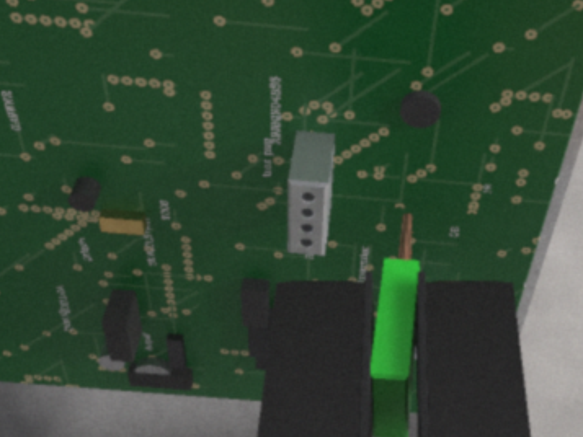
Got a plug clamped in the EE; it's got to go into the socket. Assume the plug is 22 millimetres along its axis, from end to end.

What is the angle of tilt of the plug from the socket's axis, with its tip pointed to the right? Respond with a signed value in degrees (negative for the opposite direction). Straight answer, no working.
3.2

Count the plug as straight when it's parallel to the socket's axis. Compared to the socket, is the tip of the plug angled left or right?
Right.

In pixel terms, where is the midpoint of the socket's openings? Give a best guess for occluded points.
(307, 221)

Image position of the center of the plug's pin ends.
(407, 239)

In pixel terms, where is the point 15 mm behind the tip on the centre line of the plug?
(395, 349)

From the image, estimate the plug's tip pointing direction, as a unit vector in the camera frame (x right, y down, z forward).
[0.08, -0.69, 0.72]

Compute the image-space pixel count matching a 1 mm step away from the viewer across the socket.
6.0

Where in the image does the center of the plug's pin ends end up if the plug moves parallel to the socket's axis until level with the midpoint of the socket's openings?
(407, 228)
